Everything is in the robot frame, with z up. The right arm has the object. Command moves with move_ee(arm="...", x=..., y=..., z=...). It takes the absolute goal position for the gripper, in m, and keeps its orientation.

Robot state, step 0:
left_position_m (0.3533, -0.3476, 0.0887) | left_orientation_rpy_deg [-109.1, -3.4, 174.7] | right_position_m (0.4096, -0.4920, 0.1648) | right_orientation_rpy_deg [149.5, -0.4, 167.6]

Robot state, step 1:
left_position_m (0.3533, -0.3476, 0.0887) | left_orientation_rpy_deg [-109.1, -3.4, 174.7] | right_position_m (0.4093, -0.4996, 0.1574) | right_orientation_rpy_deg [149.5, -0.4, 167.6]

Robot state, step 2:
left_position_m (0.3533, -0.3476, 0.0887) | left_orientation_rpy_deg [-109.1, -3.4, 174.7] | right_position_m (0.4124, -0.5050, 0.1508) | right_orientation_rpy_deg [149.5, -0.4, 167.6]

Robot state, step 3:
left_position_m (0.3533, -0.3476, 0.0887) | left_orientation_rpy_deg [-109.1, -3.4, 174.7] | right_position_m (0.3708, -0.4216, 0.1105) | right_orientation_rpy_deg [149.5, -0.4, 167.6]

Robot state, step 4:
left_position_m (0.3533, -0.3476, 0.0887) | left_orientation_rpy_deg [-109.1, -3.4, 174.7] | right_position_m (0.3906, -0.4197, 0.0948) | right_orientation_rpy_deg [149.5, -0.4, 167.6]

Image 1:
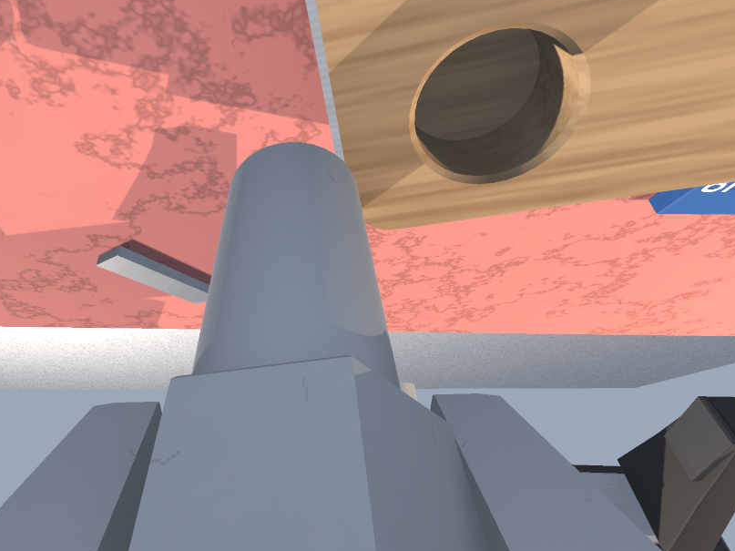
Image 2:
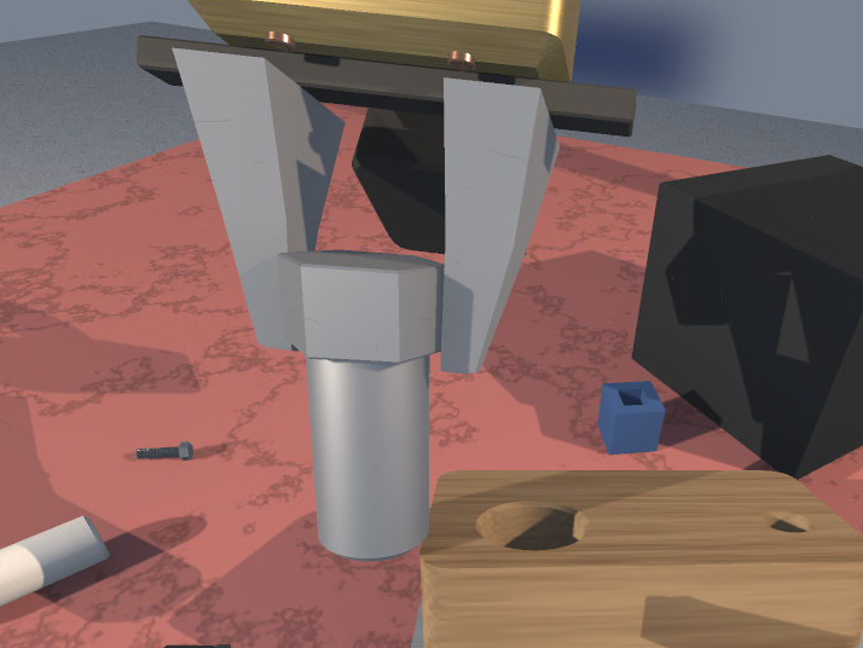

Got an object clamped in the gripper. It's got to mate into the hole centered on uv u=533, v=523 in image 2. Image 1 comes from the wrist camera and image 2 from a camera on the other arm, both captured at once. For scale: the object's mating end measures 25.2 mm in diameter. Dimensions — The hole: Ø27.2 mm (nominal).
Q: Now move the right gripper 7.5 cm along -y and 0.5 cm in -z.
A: move_ee(arm="right", x=0.3906, y=-0.4947, z=0.0898)
